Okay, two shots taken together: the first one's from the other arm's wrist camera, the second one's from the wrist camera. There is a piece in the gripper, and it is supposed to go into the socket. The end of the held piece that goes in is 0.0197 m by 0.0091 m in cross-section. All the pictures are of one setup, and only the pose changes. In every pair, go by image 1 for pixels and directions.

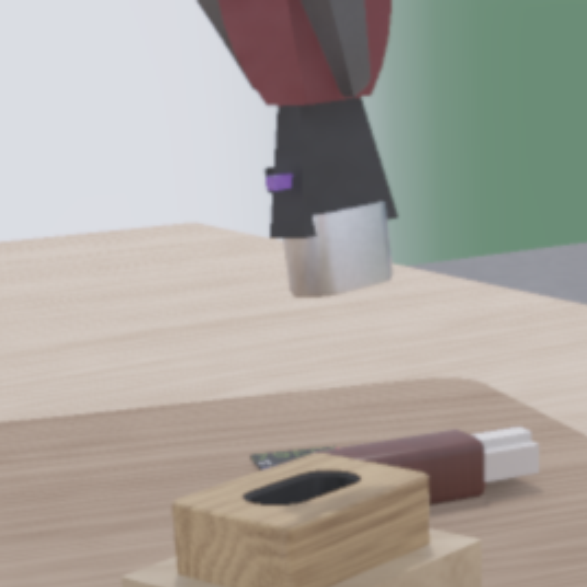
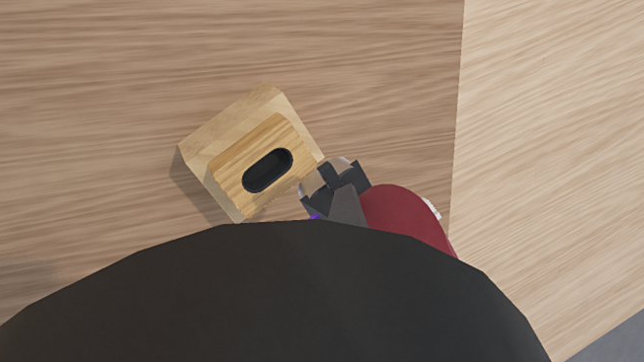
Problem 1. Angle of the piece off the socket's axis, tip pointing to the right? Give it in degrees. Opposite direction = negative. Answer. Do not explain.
5

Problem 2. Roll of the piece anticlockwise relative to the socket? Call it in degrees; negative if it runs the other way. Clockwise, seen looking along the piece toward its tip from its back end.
-2

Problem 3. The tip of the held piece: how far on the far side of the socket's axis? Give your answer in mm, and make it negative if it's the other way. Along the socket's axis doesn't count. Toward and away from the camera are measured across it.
9.7

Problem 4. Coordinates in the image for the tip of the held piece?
(342, 287)

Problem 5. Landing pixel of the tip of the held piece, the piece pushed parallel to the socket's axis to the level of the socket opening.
(350, 468)

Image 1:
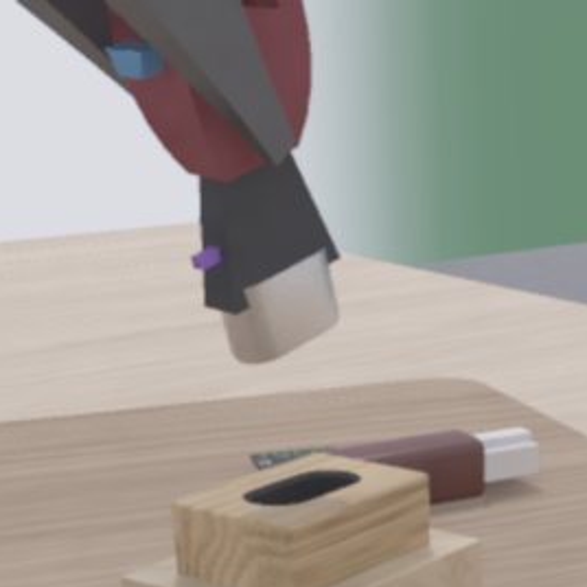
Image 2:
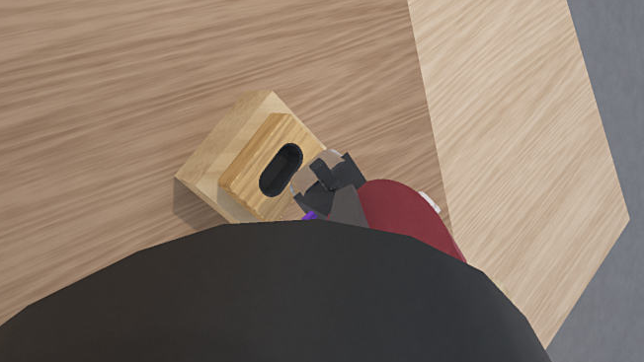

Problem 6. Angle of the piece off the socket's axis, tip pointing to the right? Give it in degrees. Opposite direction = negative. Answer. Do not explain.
10

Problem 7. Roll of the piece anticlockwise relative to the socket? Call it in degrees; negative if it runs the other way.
-7

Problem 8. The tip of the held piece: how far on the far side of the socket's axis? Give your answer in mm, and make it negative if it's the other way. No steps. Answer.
2.6

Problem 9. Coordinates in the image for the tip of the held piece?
(287, 338)

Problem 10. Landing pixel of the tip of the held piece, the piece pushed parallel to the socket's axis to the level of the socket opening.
(295, 483)

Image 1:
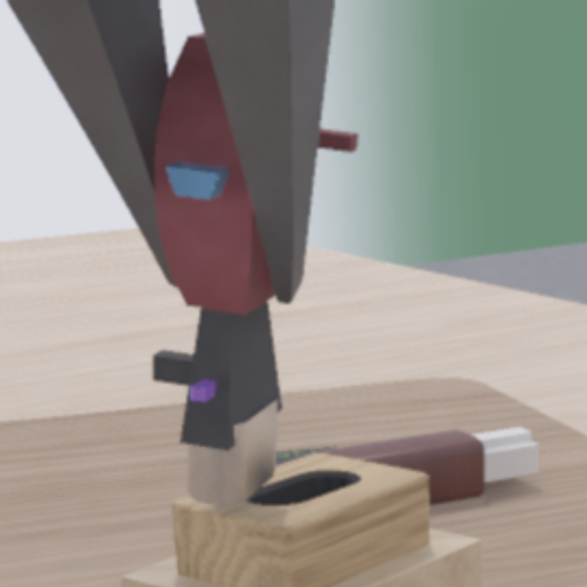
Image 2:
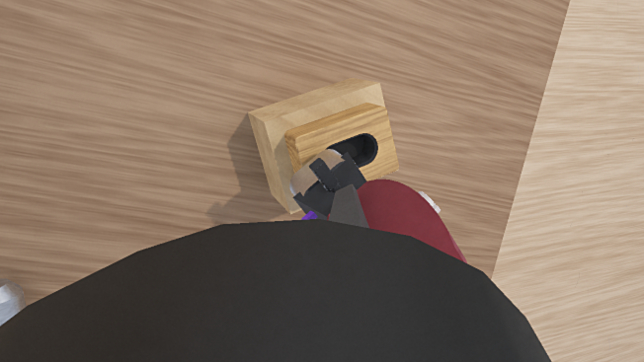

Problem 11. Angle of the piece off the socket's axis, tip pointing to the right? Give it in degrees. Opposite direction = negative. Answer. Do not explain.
-4

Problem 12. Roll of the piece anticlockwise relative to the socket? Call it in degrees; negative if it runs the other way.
21

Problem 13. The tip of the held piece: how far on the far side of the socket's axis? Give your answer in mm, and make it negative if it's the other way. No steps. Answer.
-10.6

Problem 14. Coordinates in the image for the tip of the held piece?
(232, 484)

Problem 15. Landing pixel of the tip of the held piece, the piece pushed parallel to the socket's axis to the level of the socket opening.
(234, 510)

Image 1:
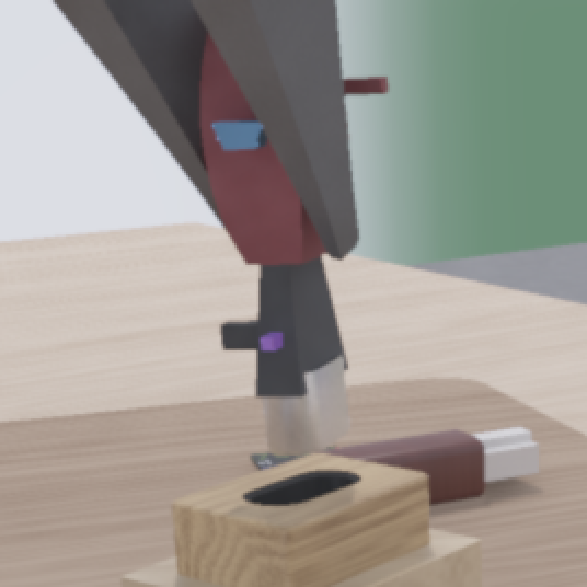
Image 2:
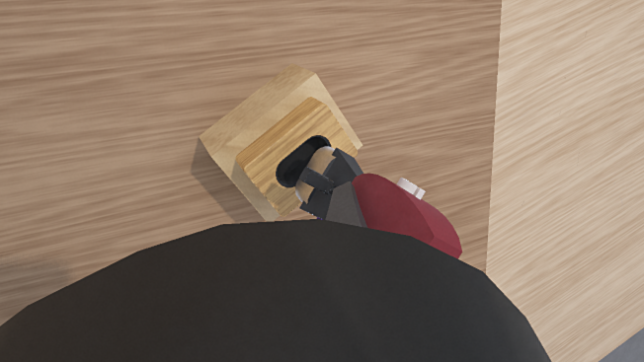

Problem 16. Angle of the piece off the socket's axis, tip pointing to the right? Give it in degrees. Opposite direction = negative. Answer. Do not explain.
3

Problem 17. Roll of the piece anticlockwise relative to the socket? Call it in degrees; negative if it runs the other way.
21

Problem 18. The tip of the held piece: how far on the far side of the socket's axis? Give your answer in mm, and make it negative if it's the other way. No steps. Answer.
-1.2

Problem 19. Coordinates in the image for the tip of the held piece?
(309, 441)

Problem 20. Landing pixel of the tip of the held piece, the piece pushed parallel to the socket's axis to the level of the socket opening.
(312, 489)

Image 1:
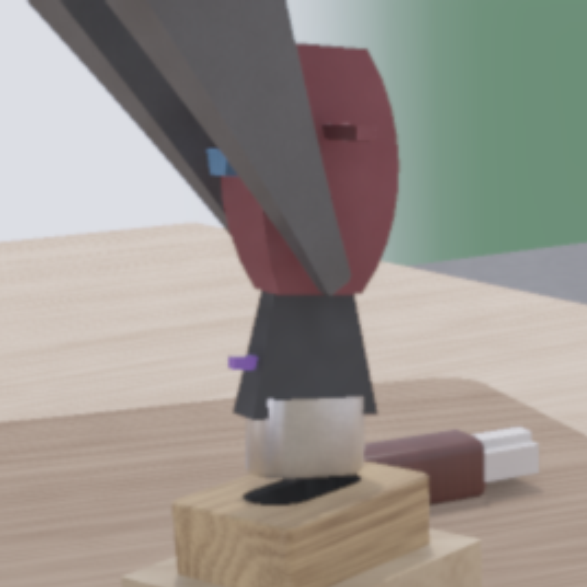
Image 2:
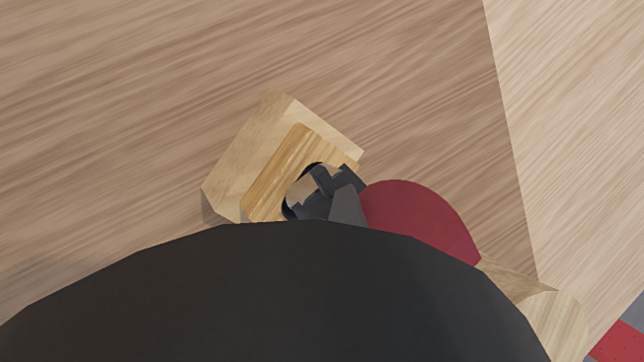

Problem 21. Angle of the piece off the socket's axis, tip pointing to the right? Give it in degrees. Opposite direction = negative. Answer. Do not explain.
-4

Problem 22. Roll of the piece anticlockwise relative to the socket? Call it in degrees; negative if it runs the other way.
-22

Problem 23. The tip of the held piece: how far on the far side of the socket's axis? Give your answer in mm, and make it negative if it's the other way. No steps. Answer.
2.8

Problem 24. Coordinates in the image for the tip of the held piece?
(305, 471)

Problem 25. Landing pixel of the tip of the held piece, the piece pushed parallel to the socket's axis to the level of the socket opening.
(305, 482)

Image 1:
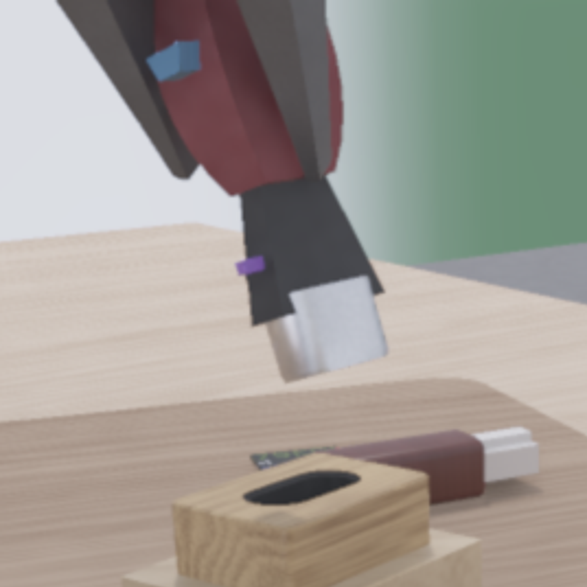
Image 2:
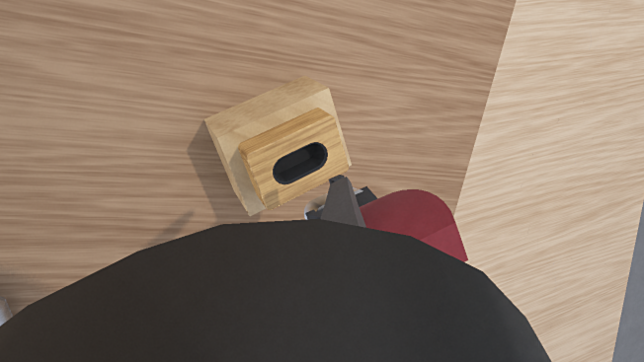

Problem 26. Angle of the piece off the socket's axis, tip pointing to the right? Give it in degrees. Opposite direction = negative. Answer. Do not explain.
14

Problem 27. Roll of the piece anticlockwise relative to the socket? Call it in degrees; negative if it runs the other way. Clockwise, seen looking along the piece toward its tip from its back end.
-4

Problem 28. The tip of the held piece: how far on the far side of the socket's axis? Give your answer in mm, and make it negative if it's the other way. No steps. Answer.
-5.3

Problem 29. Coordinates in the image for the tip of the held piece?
(337, 369)

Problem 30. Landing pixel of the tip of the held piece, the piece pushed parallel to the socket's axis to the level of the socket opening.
(343, 495)
